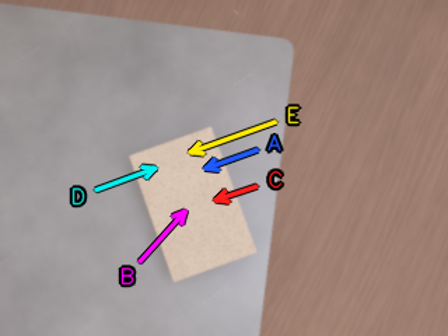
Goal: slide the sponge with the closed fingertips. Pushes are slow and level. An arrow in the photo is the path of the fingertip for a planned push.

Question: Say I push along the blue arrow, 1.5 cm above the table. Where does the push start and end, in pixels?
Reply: From (257, 150) to (205, 168)

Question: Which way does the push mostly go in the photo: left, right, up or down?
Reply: left

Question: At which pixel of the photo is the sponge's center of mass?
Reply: (194, 205)

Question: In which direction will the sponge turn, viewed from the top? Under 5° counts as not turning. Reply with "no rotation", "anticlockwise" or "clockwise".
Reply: anticlockwise
